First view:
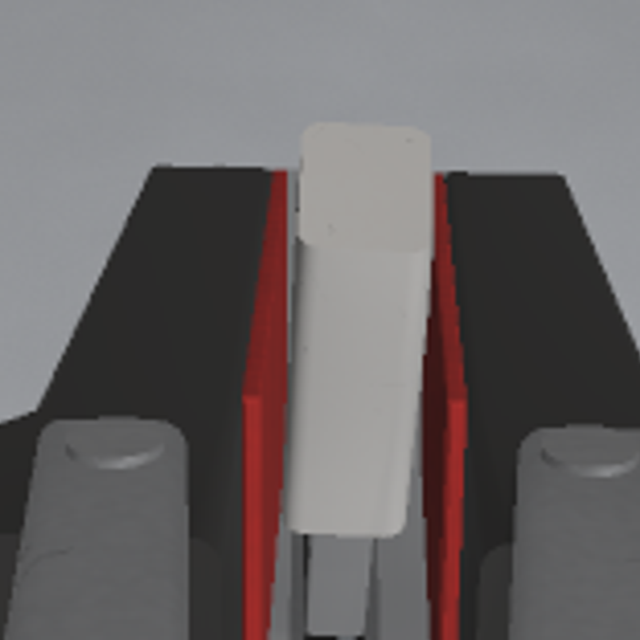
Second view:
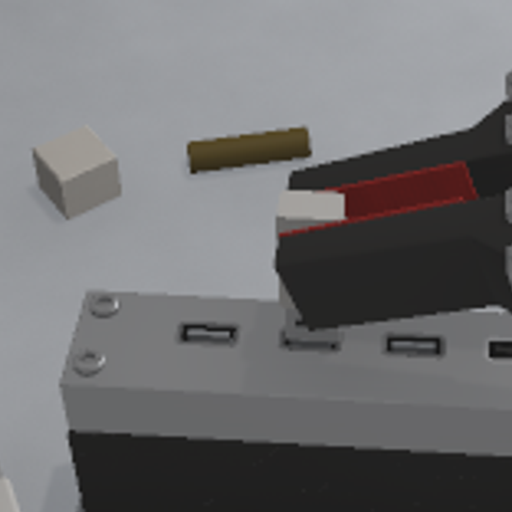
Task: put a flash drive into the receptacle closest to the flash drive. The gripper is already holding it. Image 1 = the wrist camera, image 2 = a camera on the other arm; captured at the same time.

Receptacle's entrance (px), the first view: (334,587)
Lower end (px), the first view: (335,578)
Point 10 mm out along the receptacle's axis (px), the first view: (335,501)
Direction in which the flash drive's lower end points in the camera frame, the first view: [-0.07, 0.74, 0.67]
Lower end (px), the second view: (313,334)
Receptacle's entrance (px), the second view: (310,339)
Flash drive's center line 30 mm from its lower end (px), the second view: (311,236)
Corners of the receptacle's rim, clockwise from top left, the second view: (284,330), (338,332), (336,349), (282,346)
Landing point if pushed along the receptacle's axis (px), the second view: (313,339)
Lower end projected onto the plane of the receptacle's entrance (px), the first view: (335,594)

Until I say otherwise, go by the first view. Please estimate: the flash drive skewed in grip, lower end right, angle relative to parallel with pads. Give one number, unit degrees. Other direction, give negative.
-3

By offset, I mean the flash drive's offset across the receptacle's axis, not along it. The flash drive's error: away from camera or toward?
Toward the camera.

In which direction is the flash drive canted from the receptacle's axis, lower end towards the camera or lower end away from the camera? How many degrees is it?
Towards, 1°

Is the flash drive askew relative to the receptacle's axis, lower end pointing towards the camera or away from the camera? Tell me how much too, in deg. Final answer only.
Towards, 1°
